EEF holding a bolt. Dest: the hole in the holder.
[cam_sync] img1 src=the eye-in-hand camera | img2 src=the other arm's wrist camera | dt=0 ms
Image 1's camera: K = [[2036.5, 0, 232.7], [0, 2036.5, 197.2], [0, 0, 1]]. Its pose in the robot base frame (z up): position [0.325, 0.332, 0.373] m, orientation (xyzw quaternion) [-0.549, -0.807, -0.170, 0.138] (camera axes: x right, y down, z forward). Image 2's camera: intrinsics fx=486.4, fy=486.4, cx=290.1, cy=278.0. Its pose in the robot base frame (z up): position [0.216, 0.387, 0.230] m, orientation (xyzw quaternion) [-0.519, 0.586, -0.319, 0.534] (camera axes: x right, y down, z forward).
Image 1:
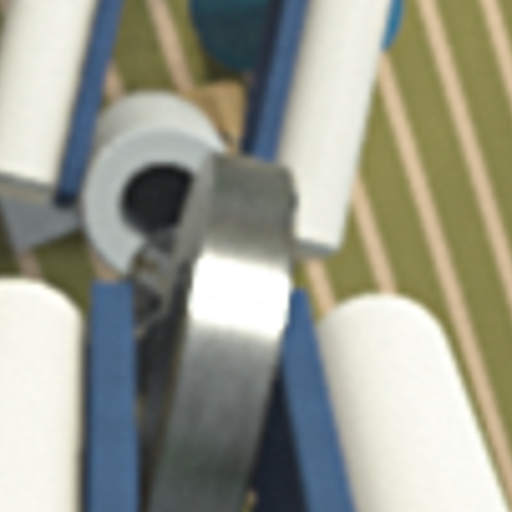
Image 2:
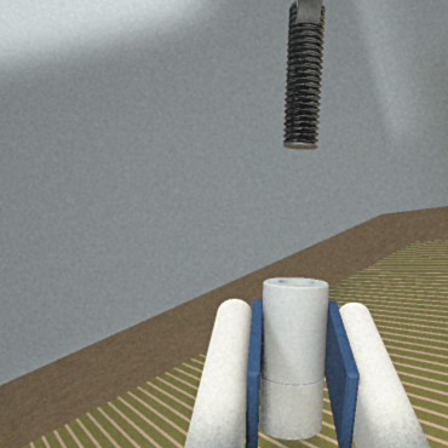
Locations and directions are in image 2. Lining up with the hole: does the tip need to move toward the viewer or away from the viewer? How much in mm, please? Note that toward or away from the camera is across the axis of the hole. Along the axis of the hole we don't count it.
Toward, 1 mm
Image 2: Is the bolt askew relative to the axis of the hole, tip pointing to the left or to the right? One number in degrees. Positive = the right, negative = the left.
-0.7
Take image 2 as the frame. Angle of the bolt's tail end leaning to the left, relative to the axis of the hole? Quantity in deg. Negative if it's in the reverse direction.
-0.7
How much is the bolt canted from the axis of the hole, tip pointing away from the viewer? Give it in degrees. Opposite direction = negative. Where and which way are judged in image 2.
-0.8
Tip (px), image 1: (177, 278)
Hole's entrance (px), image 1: (163, 206)
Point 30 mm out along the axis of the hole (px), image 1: (178, 261)
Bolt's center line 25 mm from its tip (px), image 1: (188, 350)
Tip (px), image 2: (300, 147)
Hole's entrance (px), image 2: (296, 281)
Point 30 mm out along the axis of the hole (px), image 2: (301, 145)
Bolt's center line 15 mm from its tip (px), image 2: (303, 76)
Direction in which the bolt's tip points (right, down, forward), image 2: [-0.05, 0.99, 0.12]
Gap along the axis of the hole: 30 mm
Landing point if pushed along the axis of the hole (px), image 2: (294, 281)
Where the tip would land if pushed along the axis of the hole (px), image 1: (162, 220)
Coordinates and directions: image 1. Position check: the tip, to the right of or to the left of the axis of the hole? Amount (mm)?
0 mm
